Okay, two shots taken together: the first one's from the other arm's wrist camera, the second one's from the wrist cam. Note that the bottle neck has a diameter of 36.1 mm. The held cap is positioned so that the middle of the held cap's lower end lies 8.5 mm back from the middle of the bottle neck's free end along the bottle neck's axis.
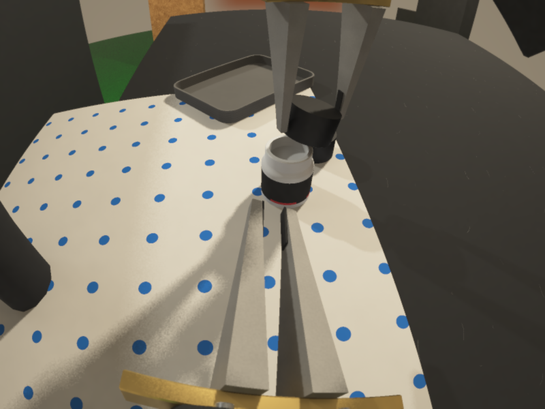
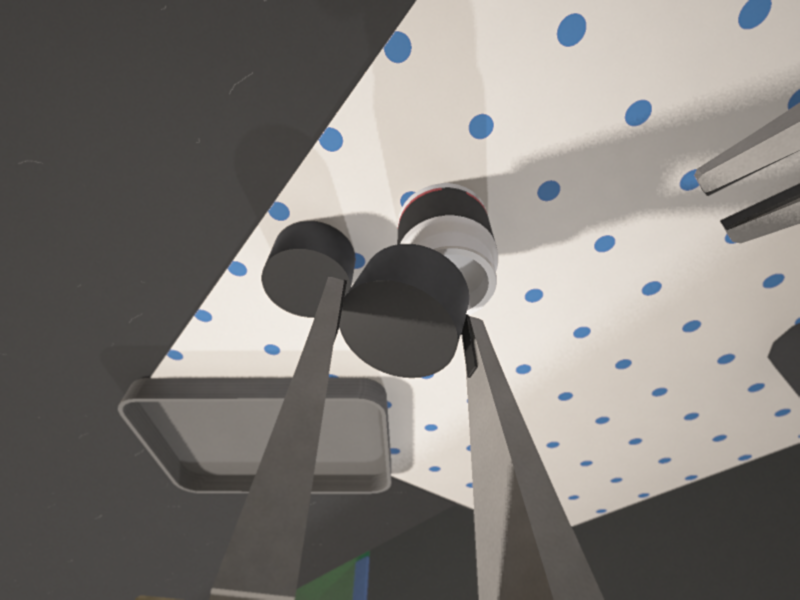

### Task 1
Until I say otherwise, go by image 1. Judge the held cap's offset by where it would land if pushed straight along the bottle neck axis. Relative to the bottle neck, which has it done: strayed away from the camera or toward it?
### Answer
away
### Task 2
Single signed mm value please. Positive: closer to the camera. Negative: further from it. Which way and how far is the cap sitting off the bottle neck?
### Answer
-8
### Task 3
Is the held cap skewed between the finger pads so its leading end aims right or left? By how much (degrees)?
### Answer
left, 16 deg
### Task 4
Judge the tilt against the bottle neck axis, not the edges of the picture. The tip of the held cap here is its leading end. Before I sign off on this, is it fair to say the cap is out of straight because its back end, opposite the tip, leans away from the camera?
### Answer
Yes
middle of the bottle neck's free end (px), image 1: (289, 147)
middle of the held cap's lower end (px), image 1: (305, 133)
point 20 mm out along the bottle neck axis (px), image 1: (291, 125)
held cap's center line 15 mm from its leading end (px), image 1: (312, 116)
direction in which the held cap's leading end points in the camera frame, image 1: [-0.27, 0.74, 0.61]
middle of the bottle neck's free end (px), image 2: (449, 286)
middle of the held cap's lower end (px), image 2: (414, 292)
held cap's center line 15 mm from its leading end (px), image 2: (403, 317)
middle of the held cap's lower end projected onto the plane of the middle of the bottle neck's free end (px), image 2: (414, 277)
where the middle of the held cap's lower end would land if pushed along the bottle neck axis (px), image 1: (304, 142)
